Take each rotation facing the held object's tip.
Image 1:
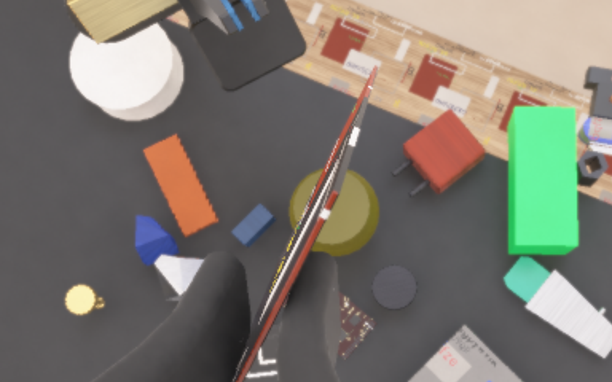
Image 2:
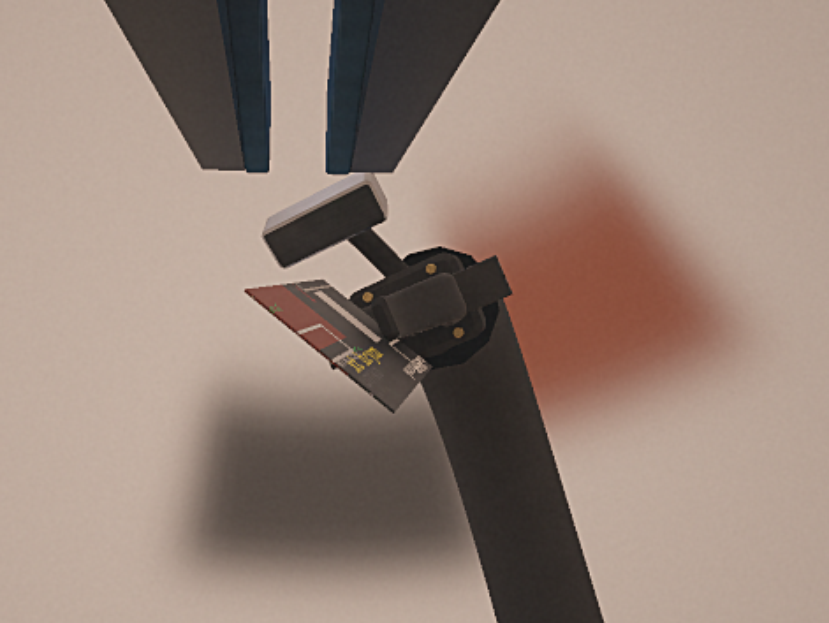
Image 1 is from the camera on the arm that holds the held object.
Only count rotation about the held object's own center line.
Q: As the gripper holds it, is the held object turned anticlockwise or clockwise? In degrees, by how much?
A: Anticlockwise, 28°

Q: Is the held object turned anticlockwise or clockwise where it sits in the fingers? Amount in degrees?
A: Anticlockwise, 28°
